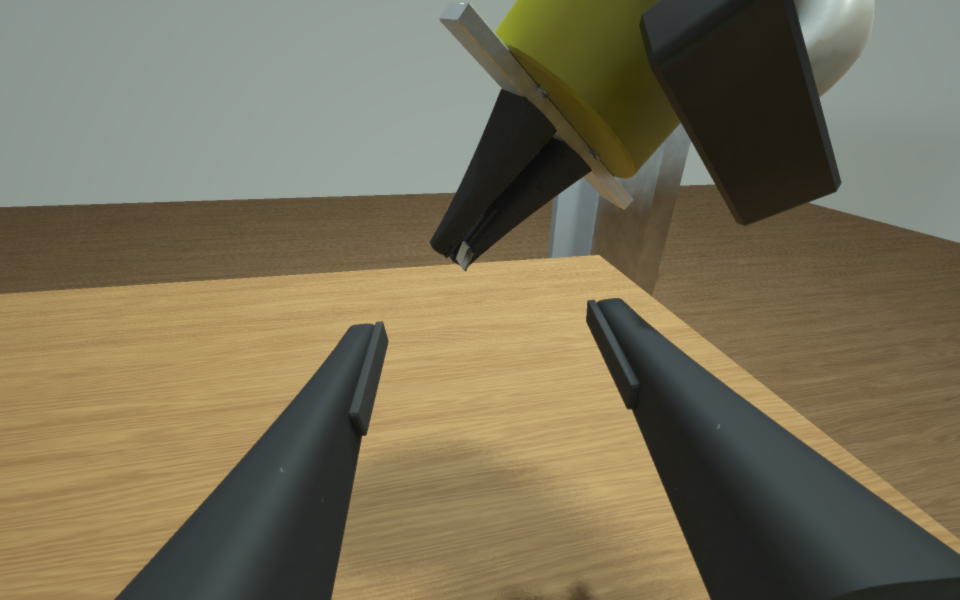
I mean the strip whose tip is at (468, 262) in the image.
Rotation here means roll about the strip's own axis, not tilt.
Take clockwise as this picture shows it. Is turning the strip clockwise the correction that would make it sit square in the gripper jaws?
Yes
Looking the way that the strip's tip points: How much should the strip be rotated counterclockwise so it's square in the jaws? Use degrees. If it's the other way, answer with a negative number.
+19
